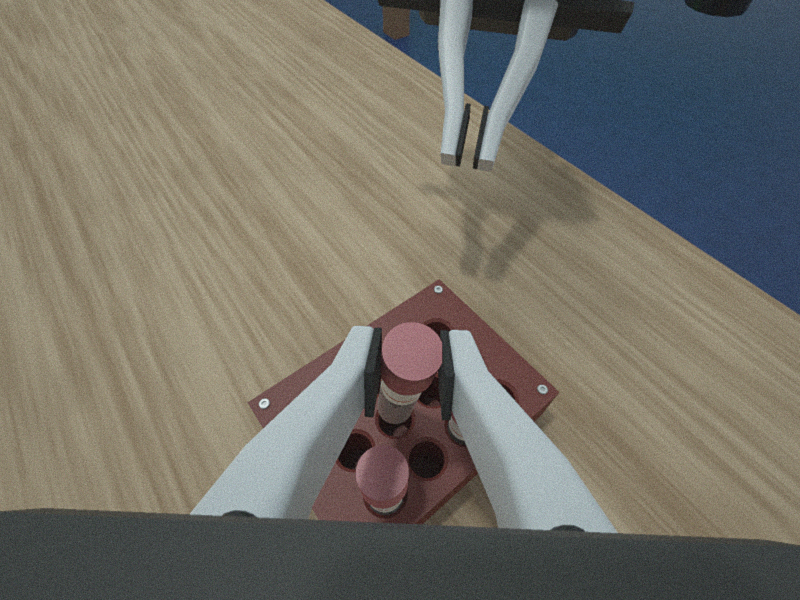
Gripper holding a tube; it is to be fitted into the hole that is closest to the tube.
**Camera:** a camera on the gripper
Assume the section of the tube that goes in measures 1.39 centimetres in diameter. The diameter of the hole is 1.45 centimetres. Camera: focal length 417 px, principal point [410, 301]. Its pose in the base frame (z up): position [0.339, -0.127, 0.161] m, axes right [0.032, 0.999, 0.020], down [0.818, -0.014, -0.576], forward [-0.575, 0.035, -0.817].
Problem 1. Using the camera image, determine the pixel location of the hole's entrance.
[395, 418]
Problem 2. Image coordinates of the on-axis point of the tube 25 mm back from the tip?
[400, 388]
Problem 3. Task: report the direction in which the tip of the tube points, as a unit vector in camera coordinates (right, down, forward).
[-0.11, 0.47, 0.88]
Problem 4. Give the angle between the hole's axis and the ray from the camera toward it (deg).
20°
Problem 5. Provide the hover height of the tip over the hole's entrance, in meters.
0.0137 m
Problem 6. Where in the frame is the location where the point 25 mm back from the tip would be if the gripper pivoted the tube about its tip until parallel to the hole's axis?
[394, 379]
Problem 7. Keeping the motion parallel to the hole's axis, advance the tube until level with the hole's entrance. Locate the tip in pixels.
[395, 418]
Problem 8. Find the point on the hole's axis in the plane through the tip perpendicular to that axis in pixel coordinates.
[394, 406]
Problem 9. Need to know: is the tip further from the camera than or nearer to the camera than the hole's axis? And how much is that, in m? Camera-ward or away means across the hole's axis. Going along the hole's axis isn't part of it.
0.0000 m
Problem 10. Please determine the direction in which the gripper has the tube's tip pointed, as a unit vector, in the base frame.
[-0.12, -0.09, -0.99]
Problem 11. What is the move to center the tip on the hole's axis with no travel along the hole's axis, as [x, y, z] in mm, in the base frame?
[0.0, 0.0, 0.0]
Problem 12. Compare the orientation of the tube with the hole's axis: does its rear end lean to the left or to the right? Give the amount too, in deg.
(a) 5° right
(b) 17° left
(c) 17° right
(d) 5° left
a
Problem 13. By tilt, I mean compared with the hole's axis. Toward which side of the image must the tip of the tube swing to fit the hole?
Right
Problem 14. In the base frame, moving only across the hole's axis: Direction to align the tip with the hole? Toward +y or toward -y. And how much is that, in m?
0.0000 m
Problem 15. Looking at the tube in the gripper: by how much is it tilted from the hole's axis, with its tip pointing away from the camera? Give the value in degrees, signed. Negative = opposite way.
7
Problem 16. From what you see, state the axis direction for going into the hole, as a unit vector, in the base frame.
[0.00, 0.00, -1.00]
